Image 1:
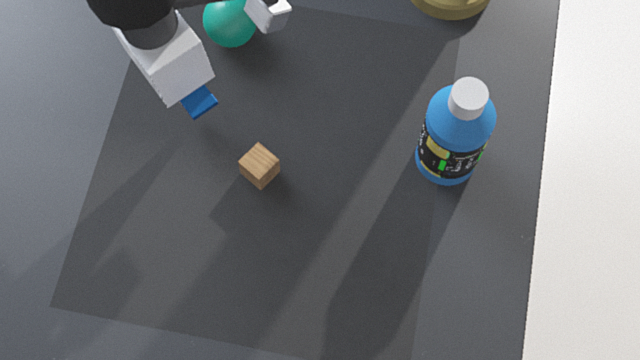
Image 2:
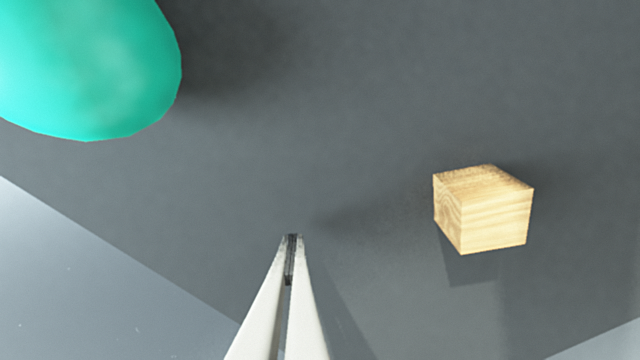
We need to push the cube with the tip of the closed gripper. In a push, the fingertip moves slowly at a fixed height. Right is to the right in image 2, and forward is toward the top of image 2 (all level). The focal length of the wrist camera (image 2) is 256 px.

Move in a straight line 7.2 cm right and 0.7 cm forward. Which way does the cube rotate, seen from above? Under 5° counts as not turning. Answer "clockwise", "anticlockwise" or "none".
anticlockwise
